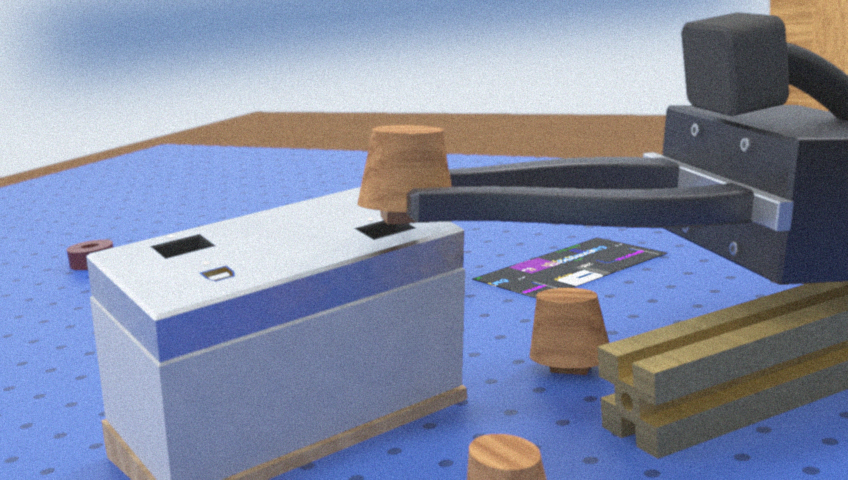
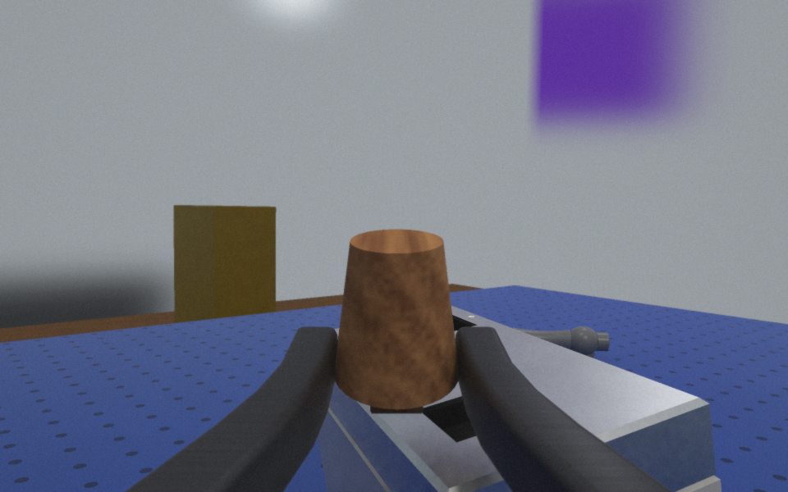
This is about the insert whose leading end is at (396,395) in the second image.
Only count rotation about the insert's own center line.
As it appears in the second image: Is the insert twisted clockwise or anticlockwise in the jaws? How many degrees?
0°
